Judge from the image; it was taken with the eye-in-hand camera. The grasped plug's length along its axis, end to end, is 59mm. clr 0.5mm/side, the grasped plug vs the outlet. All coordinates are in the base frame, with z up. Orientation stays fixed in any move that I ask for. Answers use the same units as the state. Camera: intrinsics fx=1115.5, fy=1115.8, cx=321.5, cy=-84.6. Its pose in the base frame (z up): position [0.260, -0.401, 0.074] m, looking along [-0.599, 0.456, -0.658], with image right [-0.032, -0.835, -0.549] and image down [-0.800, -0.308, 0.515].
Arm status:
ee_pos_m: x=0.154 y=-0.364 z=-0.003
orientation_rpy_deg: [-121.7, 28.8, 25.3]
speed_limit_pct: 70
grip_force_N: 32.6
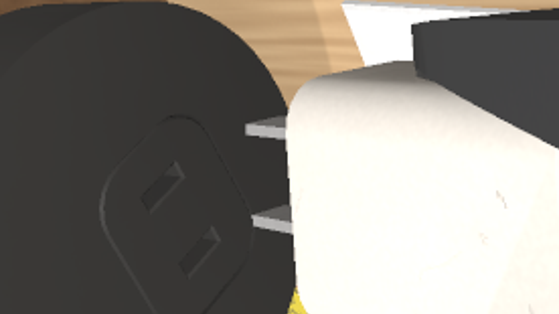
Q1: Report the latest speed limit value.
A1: 70%
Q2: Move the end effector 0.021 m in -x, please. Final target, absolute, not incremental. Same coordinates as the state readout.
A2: x=0.133 y=-0.364 z=-0.003
